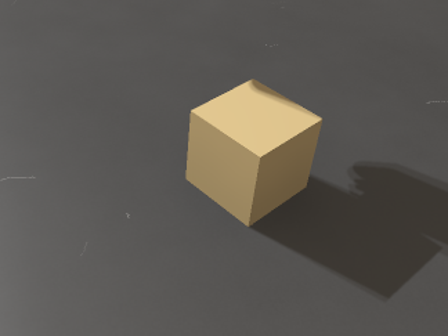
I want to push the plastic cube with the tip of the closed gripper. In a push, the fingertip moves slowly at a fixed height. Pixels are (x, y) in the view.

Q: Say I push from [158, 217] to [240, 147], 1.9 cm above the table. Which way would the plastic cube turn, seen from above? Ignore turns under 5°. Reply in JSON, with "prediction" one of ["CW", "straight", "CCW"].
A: {"prediction": "straight"}
